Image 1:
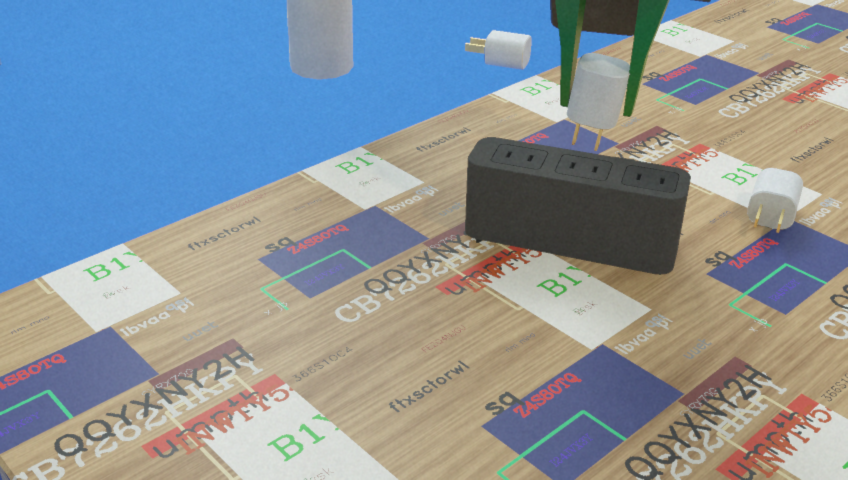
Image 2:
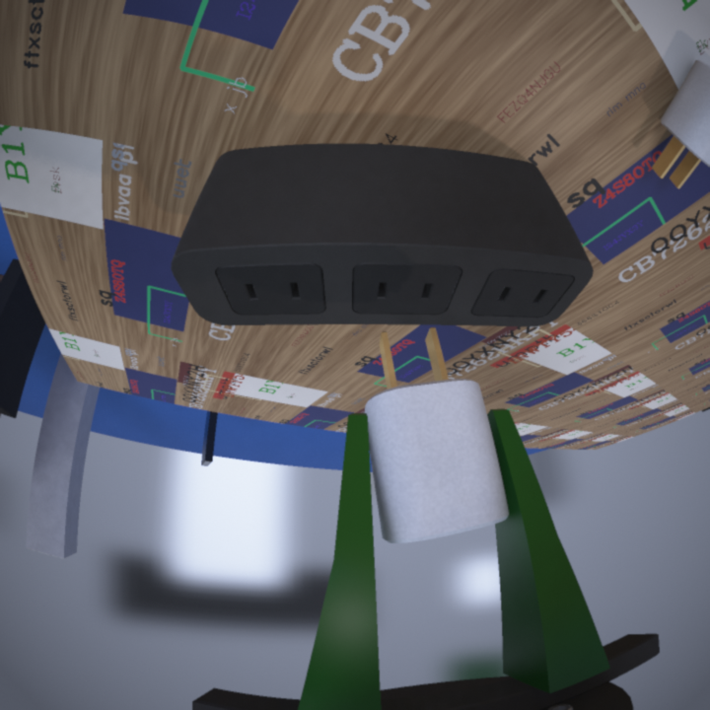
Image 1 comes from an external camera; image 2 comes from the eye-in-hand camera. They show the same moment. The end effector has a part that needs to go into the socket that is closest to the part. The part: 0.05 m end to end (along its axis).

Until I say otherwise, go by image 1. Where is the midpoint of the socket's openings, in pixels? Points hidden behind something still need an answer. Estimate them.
(583, 167)

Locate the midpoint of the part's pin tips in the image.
(585, 145)

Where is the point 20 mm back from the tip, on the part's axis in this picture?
(592, 113)

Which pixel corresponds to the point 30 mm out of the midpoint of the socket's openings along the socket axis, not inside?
(589, 119)

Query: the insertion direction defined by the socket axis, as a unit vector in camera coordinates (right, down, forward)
[-0.01, 0.84, 0.55]

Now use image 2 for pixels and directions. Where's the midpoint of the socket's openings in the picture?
(404, 291)

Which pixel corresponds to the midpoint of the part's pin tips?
(406, 335)

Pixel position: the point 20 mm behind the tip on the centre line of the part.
(422, 407)

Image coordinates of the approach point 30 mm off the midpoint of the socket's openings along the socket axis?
(414, 392)

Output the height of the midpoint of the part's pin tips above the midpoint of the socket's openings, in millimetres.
13.9

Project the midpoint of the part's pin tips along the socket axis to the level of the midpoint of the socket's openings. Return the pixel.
(402, 292)

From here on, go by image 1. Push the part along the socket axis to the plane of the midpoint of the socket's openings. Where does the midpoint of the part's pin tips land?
(582, 167)

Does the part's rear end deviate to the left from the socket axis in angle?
No

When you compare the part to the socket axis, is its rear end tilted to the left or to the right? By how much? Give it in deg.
6° right

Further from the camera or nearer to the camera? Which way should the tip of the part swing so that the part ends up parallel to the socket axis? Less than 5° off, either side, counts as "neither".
neither

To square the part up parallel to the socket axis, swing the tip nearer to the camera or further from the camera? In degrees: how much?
1° nearer

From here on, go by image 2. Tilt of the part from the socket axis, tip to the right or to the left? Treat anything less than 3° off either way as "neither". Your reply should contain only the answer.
Left

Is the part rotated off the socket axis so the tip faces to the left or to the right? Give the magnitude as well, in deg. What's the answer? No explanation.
6° left
